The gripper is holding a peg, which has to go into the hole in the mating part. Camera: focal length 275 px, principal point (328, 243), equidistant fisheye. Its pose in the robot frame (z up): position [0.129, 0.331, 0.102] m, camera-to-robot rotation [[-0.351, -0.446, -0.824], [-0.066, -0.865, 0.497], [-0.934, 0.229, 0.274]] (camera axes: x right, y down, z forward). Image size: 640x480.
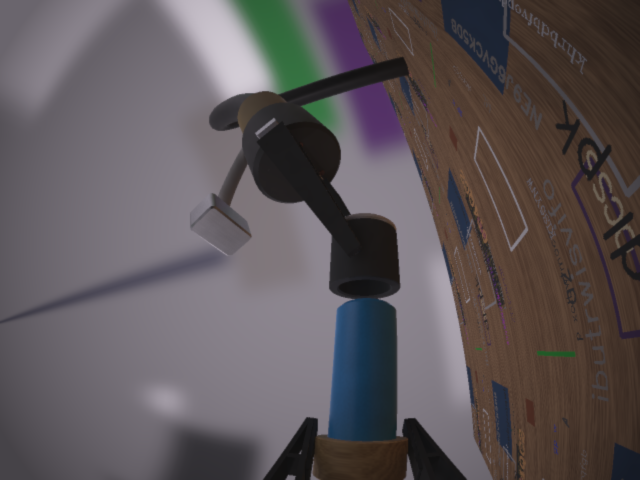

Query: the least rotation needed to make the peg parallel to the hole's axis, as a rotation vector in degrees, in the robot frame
[-1, -1, -6]
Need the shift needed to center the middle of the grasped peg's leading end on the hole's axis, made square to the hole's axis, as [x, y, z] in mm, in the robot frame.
[-14.2, 0.3, 4.3]
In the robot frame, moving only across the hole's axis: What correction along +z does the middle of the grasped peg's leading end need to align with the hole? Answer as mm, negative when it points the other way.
4.3
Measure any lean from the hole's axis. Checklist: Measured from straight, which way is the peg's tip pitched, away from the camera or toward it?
The tip is pitched 7° away from the camera.
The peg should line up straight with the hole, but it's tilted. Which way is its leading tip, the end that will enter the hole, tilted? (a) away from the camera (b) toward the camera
a
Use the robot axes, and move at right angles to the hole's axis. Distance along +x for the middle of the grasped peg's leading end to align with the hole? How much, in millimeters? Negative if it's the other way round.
-14.2
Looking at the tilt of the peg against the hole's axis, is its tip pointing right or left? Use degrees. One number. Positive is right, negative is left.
0
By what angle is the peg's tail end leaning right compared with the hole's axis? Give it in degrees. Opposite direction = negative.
0
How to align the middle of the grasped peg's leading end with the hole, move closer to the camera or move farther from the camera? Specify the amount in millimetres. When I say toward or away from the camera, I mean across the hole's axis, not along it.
14.8 mm farther
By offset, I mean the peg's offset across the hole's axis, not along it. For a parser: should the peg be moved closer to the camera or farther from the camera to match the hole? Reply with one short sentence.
It should be moved farther from the camera.
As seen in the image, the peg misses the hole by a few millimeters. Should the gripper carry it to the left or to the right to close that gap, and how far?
To the left, 0.9 mm
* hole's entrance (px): (364, 289)
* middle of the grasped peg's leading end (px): (366, 308)
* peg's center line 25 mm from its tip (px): (365, 363)
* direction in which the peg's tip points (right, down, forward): [0.07, -0.82, 0.57]
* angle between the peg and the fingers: 52°
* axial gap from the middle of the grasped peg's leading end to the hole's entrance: 13.9 mm
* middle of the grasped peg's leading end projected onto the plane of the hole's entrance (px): (366, 279)
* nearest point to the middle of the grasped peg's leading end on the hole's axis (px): (364, 315)
